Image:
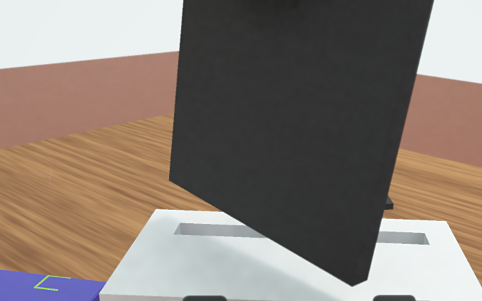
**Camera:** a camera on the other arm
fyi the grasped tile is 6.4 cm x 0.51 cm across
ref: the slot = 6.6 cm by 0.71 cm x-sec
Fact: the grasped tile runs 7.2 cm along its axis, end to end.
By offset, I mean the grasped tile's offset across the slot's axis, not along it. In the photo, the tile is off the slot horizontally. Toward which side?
The left side
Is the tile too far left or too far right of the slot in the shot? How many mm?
Left, 11.9 mm
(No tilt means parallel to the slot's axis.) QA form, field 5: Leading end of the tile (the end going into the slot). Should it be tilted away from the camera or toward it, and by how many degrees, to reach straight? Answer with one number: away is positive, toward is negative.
2°
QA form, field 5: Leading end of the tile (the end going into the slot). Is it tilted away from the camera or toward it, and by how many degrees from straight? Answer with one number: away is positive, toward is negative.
-2°
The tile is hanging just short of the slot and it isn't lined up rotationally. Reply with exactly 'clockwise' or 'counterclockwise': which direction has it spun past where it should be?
clockwise
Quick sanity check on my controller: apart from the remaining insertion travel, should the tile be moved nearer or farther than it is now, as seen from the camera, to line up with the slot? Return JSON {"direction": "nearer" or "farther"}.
{"direction": "farther"}
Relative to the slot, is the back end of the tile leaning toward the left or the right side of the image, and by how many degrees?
Toward the right side, 7 degrees
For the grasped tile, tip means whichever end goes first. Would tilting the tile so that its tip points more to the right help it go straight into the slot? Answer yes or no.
yes
